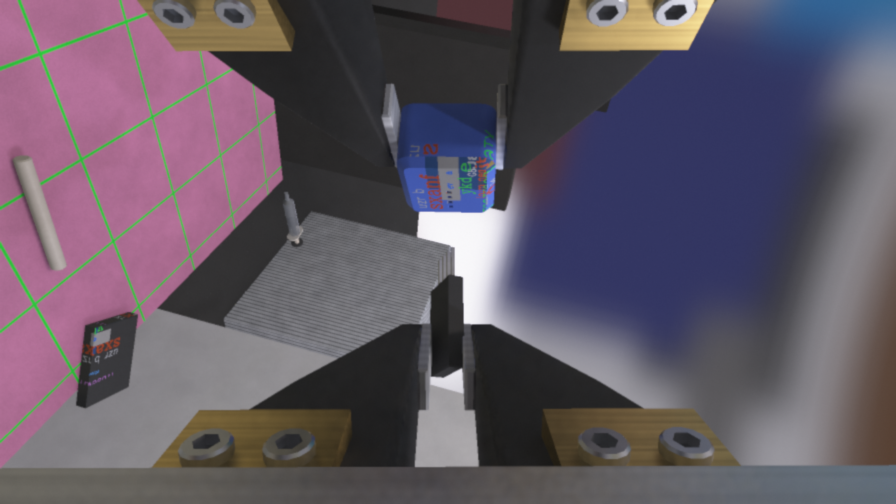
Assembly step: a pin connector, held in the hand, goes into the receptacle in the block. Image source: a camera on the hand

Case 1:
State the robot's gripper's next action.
Tilt the pin connector's back end 3° left and 4° farther from the camera, pivoting on its tip. Roll it 25° counterclockwise, as seen from its back end. Shift the pin connector 1.4 mm farther from the camera. Then slide it straight in.

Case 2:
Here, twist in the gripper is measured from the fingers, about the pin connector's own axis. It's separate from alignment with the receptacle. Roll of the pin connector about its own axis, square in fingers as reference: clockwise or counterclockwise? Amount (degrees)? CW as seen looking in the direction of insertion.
Clockwise, 22°
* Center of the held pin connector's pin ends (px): (446, 253)
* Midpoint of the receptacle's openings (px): (449, 199)
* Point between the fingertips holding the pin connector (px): (446, 340)
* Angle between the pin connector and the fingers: 50°
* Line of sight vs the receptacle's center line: 63°
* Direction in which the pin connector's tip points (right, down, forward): [0.00, -0.91, 0.42]
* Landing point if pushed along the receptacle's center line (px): (449, 197)
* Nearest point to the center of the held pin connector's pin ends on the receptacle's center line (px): (446, 256)
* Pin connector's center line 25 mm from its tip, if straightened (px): (440, 360)
